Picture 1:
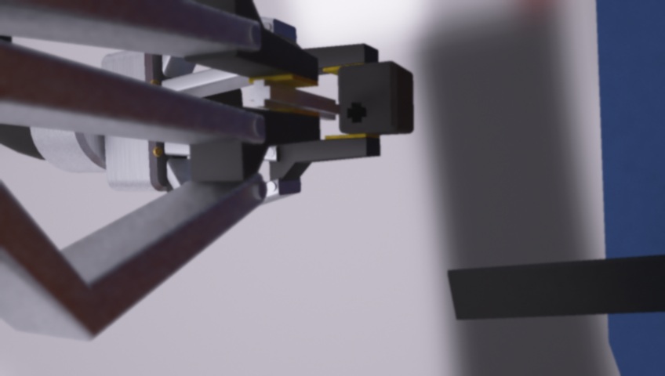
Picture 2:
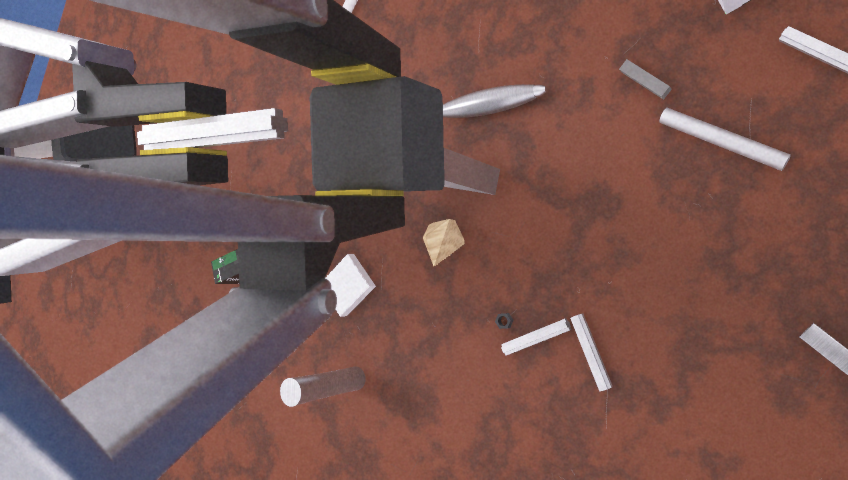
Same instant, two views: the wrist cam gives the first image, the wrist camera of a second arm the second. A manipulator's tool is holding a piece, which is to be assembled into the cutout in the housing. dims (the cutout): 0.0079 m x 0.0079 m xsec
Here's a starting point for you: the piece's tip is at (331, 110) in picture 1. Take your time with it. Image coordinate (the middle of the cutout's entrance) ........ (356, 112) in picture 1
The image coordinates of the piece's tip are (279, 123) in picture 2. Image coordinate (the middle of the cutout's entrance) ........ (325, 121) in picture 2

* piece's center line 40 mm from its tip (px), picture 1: (270, 96)
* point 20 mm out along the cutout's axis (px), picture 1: (336, 107)
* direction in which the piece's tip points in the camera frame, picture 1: [0.46, -0.03, 0.89]
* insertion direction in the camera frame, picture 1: [0.40, -0.06, 0.91]
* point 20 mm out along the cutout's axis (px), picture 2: (265, 127)
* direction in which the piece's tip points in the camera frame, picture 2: [0.92, -0.03, -0.38]
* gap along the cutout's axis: 10 mm
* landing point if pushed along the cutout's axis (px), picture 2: (311, 120)
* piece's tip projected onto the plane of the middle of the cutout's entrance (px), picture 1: (342, 112)
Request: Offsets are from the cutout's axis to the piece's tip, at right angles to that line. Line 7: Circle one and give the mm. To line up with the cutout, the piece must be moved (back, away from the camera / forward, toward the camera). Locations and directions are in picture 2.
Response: Back, away from the camera, 6 mm
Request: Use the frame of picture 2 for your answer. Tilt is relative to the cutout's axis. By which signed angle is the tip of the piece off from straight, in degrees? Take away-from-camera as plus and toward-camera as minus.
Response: +4°
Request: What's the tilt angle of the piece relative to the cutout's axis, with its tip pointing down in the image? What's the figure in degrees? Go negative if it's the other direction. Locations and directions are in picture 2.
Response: -1
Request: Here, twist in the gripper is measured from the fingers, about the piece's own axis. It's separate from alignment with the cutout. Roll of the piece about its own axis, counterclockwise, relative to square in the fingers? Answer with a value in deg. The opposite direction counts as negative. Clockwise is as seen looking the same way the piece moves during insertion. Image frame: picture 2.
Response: -1
